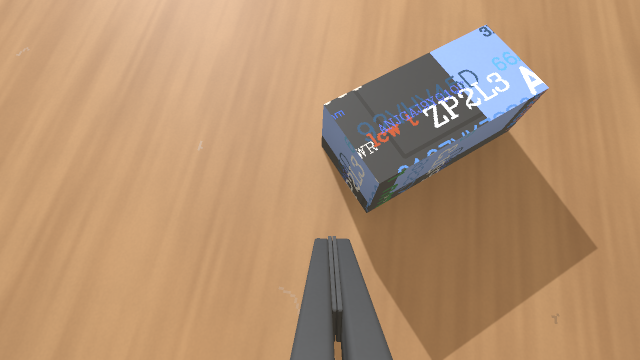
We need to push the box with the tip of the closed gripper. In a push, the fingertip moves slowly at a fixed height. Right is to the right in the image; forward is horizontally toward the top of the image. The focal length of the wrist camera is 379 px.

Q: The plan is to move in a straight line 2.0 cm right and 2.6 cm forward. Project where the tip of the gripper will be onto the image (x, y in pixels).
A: (394, 167)

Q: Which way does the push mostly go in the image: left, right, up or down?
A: up

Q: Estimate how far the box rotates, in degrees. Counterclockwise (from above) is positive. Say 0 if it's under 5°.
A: 0
